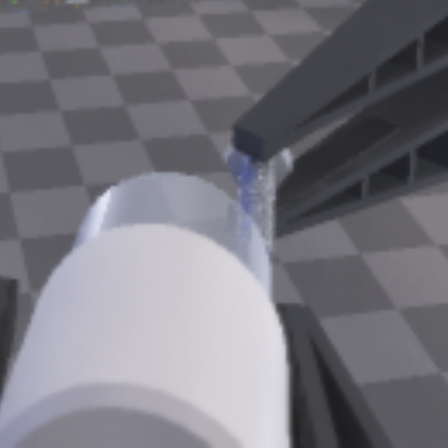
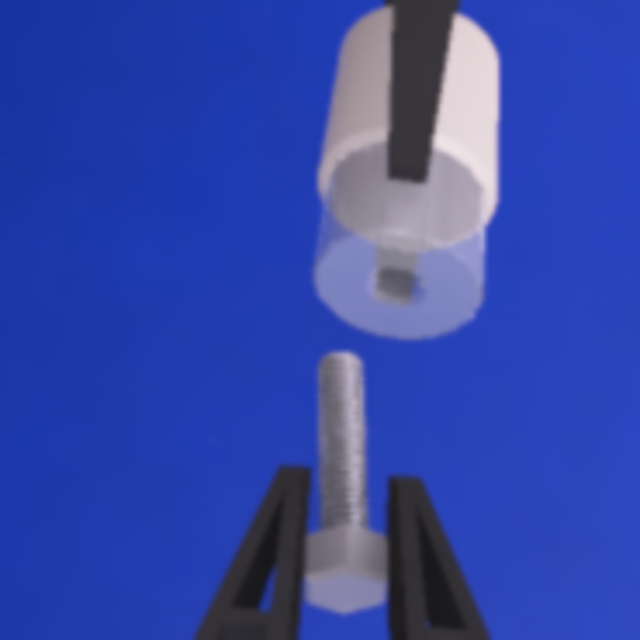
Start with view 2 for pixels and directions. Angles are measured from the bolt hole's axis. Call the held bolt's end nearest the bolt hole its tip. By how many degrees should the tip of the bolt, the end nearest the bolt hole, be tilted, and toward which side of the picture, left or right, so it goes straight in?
9° to the right
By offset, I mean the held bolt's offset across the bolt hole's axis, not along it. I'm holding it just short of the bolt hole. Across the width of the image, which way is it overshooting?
To the left.
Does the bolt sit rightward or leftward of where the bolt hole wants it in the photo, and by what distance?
Leftward, 6 mm
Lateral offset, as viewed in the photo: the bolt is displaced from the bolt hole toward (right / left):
Left
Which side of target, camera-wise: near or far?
Near.
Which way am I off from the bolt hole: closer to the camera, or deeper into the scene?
Closer to the camera.
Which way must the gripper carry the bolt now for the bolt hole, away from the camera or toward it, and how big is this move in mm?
Away from the camera, 9 mm.
